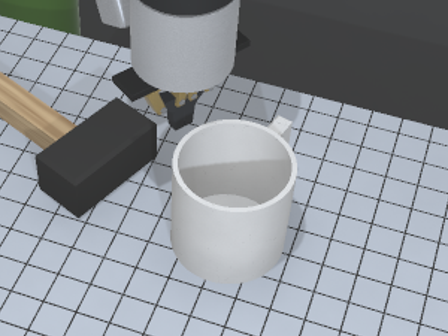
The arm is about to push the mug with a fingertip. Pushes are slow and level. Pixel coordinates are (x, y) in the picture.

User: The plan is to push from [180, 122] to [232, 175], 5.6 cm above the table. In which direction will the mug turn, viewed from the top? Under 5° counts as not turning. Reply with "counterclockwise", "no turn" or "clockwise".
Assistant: no turn
